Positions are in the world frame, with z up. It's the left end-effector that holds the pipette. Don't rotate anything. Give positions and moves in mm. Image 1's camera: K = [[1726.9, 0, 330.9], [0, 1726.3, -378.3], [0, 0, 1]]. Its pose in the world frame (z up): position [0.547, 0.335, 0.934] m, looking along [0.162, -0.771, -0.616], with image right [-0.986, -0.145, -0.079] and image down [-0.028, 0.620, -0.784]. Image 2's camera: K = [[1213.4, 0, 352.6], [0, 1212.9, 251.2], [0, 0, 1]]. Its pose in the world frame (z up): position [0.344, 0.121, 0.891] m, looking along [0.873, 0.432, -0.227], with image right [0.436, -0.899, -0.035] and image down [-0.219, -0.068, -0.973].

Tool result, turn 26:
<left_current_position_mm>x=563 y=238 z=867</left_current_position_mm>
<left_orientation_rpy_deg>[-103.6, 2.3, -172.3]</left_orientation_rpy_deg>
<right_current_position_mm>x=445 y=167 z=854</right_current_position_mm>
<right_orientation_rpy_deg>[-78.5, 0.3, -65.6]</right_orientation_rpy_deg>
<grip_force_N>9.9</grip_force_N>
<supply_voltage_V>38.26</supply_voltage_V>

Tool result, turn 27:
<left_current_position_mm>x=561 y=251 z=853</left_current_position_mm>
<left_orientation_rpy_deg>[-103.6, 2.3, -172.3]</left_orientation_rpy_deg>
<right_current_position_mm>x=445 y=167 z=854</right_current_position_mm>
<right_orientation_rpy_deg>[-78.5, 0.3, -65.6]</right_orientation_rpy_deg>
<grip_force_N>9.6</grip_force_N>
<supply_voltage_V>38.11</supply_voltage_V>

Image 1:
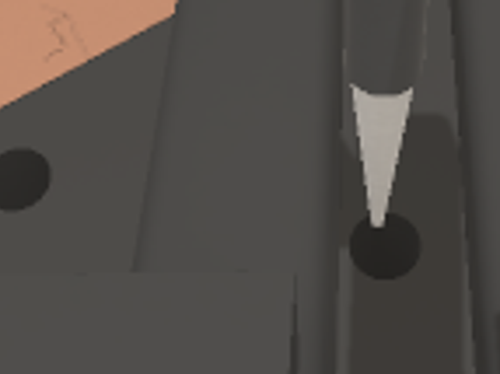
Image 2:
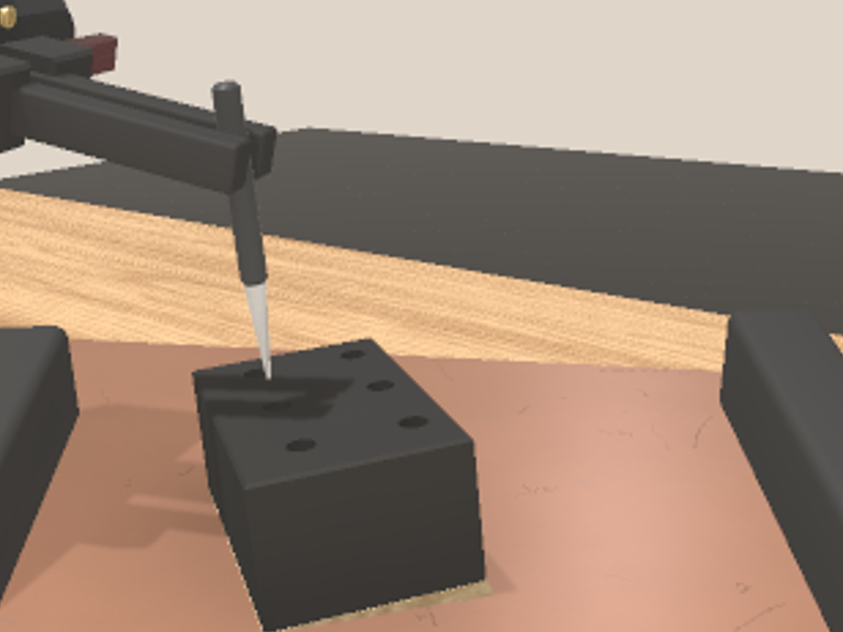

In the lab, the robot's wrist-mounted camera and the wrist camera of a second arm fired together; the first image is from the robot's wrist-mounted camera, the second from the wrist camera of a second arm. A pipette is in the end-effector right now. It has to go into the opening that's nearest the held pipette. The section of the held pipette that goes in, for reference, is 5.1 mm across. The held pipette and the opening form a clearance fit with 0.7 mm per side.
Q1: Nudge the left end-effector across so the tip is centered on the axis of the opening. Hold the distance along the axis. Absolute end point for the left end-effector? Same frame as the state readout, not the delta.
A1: x=561 y=250 z=853
